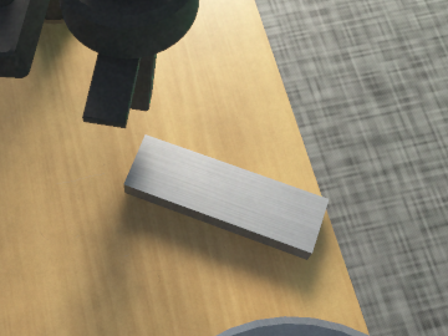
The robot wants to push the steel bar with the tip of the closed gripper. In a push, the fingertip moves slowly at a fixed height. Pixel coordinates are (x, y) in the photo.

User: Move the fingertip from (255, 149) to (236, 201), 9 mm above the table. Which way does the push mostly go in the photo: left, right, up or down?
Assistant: down

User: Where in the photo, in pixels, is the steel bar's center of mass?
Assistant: (224, 195)

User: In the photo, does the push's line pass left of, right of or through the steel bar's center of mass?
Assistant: Right of it

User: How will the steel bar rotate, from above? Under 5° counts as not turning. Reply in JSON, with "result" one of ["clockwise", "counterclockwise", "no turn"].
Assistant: {"result": "clockwise"}
